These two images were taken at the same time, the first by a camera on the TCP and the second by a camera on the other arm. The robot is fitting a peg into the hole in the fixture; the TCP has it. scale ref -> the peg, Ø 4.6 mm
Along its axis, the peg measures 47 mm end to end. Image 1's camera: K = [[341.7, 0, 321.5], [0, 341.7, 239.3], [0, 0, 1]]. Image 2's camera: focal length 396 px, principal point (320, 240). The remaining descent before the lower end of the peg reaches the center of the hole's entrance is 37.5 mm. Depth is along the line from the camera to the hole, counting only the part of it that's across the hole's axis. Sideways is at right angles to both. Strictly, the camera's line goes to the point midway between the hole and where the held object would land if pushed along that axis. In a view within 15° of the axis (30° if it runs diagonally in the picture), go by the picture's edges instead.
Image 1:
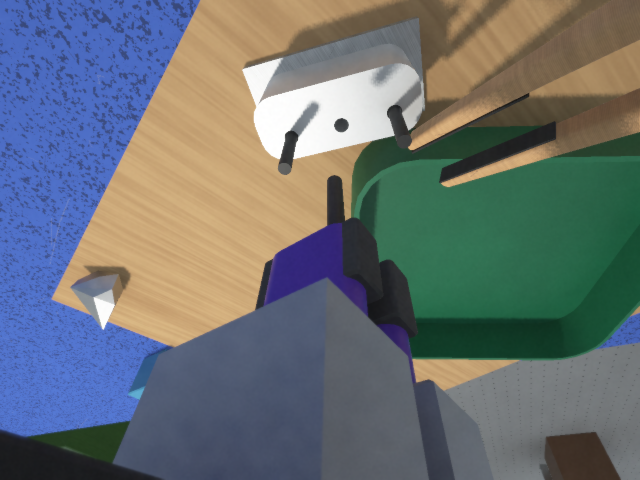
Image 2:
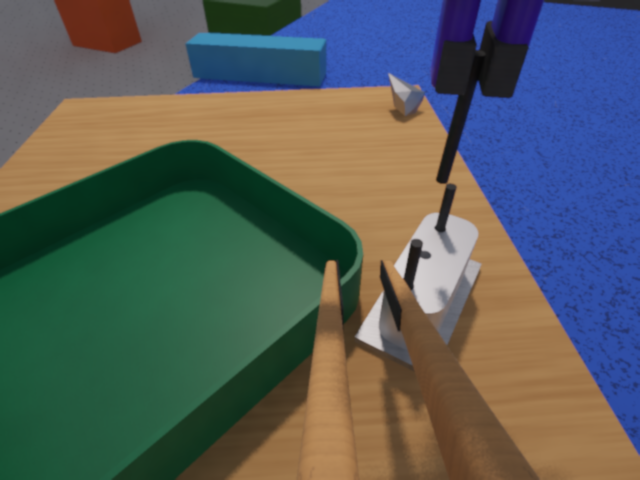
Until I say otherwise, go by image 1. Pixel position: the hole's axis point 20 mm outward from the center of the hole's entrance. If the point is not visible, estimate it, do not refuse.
(342, 149)
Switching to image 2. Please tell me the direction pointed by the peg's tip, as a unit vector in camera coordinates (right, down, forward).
[0.00, 0.69, 0.72]
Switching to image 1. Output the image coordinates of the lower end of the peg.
(334, 182)
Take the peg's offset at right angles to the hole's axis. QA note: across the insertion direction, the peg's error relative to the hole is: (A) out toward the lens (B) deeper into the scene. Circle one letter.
B
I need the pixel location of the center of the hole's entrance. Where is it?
(341, 125)
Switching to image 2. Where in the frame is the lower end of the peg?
(441, 180)
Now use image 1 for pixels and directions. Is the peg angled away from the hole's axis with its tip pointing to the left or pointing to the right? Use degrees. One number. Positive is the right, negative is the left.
-1
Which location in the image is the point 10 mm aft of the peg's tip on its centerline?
(335, 199)
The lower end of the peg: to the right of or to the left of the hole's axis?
left
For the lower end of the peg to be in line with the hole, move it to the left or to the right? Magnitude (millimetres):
2.6 mm right
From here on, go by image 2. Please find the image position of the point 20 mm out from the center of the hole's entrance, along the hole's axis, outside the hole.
(433, 220)
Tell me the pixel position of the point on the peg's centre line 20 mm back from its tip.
(454, 133)
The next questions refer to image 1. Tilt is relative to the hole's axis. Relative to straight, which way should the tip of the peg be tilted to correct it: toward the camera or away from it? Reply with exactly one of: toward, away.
toward
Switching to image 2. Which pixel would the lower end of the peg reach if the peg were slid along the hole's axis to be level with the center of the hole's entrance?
(425, 249)
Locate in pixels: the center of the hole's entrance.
(425, 254)
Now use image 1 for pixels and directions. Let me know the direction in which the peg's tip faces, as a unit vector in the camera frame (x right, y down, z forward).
[0.01, -0.63, 0.78]
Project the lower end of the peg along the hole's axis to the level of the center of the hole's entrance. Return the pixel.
(334, 129)
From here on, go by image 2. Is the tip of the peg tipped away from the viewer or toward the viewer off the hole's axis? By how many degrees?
2° away
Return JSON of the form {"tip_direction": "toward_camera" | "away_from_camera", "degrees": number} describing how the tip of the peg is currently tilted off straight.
{"tip_direction": "away_from_camera", "degrees": 2}
